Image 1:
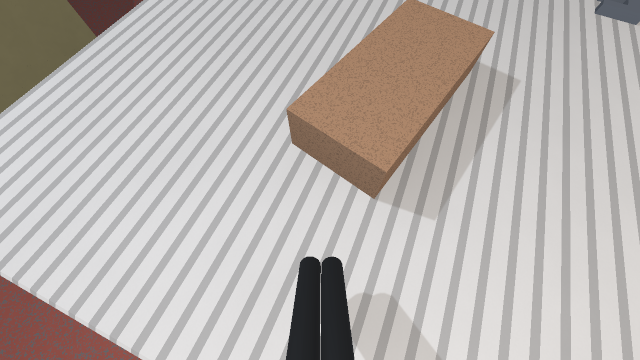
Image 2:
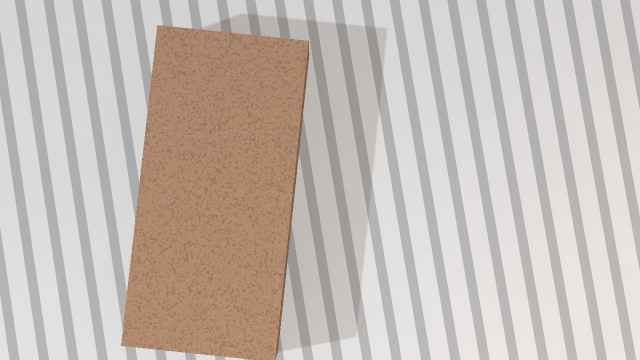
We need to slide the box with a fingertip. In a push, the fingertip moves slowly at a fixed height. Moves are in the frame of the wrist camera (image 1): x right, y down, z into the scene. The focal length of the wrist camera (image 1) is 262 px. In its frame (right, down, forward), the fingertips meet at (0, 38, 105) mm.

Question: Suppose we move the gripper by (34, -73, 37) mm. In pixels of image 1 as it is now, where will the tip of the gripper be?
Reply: (384, 116)

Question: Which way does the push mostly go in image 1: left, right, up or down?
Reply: up

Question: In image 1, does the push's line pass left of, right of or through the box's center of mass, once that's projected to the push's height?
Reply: Through it

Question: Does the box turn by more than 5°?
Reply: No.
